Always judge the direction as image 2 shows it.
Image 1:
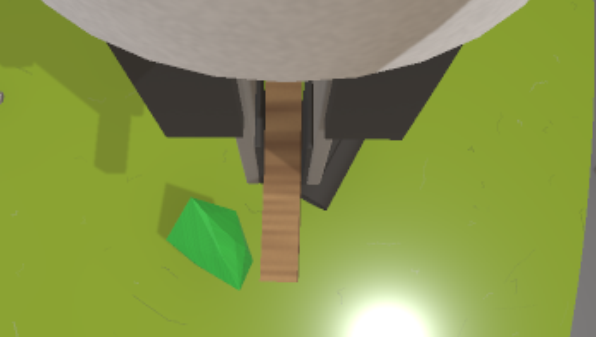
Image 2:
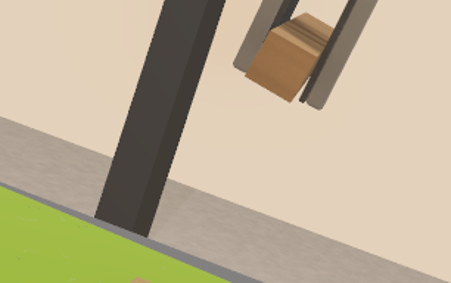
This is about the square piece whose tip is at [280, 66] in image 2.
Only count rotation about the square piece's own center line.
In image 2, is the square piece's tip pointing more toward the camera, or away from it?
toward

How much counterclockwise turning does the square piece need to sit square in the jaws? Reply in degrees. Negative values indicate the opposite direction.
3
